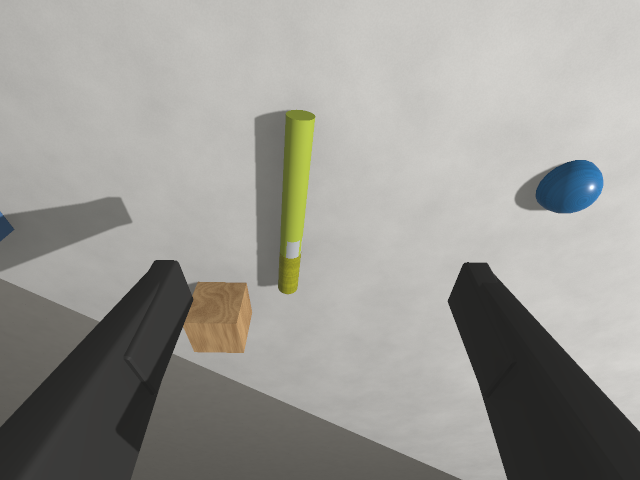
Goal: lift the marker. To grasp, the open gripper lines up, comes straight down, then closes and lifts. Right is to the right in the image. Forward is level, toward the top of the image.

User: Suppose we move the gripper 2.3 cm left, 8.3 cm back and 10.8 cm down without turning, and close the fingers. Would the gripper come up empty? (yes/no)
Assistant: no

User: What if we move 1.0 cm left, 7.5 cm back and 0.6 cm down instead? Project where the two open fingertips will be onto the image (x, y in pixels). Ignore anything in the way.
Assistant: (211, 374) and (386, 376)

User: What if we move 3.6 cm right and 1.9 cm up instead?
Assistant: (294, 333) and (607, 335)

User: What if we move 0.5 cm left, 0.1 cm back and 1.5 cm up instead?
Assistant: (155, 320) and (453, 322)

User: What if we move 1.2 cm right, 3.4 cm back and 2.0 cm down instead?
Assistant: (250, 299) and (446, 301)
